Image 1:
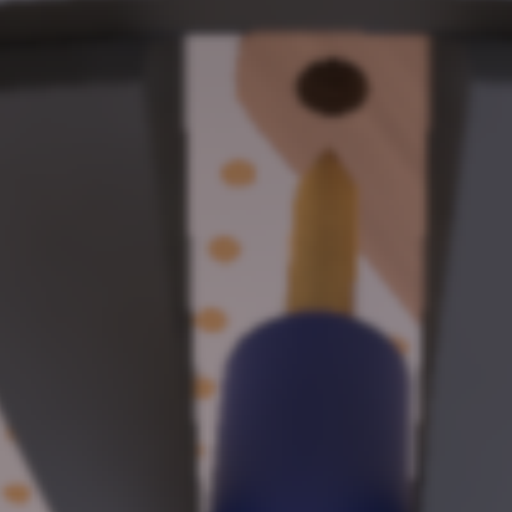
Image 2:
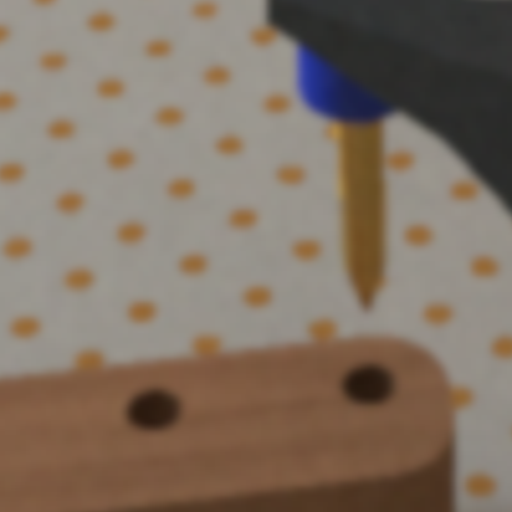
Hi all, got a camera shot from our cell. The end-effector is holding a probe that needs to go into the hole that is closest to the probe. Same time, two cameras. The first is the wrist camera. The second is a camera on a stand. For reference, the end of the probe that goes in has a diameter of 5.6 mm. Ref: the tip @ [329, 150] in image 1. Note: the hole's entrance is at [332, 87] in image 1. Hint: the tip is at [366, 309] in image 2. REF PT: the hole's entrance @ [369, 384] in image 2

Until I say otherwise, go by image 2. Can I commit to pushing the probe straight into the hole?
Yes. It's lined up and straight, so guide it straight in.
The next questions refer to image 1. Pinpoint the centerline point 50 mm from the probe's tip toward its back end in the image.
[310, 495]
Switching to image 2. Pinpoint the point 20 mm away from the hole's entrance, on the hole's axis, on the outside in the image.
[364, 270]
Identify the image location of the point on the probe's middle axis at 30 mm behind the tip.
[359, 127]
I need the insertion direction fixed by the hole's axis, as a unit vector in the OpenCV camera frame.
[0.00, 0.77, 0.64]
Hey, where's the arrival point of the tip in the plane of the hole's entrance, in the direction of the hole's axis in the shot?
[369, 384]
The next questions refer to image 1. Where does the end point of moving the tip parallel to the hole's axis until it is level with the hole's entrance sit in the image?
[332, 87]
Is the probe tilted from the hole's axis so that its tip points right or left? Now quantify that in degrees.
0°
